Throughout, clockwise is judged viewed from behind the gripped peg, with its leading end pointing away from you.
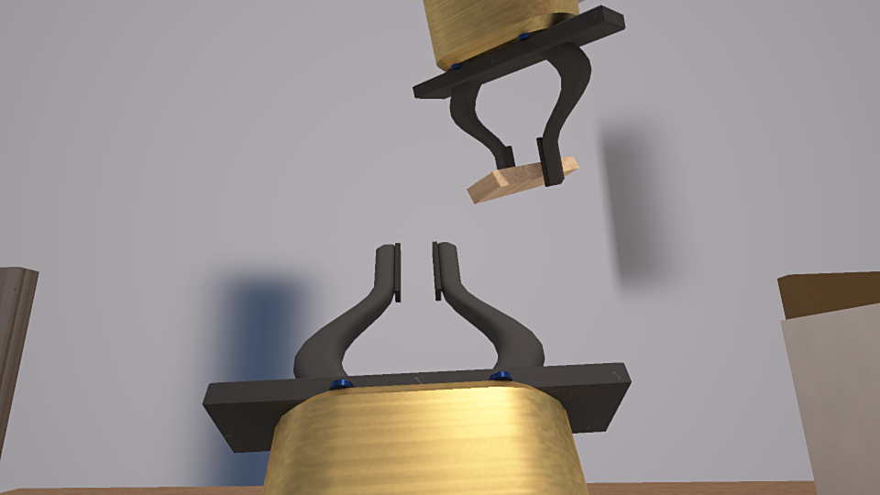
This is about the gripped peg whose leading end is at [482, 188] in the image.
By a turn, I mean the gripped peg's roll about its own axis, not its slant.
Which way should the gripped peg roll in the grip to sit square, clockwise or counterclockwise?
Counterclockwise

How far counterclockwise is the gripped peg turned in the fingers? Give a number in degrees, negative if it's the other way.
-19
